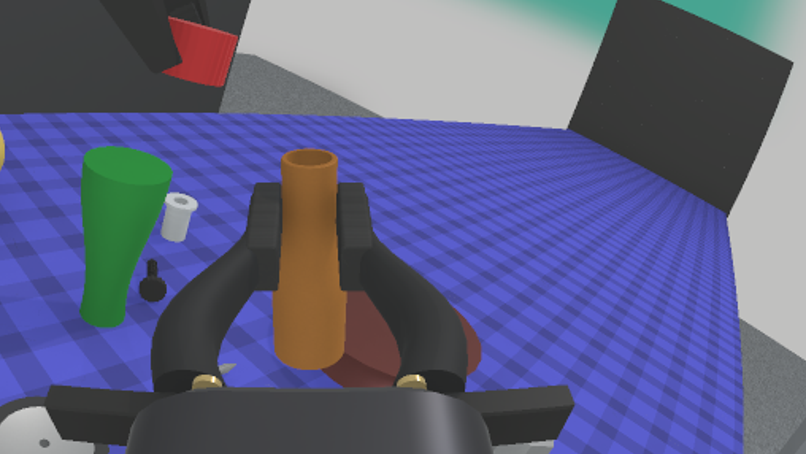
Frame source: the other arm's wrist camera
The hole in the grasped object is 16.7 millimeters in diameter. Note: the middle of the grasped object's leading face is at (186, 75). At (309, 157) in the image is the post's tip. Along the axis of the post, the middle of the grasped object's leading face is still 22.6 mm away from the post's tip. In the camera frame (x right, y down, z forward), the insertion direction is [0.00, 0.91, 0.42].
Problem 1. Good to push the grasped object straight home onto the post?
No. Swing the grasped object's back end 19° to the left and 6° nearer to the camera, pivoting on its leading end. Move the grasped object 33.5 mm to the right and 9.9 mm nearer to the camera. Then guide it straight on.

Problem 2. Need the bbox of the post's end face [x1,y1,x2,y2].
[281, 148, 337, 167]

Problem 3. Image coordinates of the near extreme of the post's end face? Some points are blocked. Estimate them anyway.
(312, 167)

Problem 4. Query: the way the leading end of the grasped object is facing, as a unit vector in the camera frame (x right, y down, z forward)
[-0.31, 0.91, 0.27]

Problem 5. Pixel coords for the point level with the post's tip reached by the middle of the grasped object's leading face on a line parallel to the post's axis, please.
(191, 150)

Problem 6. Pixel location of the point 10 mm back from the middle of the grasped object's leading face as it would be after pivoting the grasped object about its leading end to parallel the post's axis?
(184, 40)
